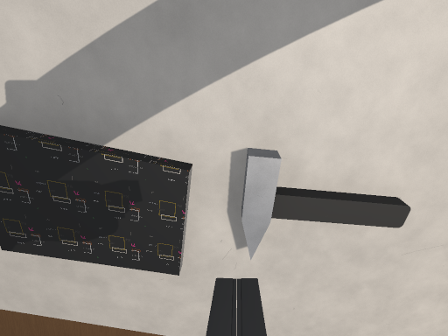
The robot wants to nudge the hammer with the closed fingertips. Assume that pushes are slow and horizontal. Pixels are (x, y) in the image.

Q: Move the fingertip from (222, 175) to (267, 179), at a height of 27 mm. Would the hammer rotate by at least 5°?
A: Yes.
